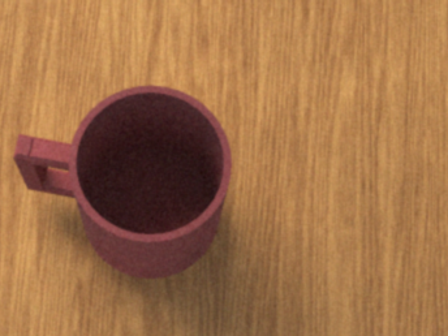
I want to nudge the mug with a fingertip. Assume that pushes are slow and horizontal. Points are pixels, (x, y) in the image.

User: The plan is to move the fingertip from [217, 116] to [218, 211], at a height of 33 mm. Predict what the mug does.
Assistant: It slides, and turns clockwise by about 40° (seen from above).
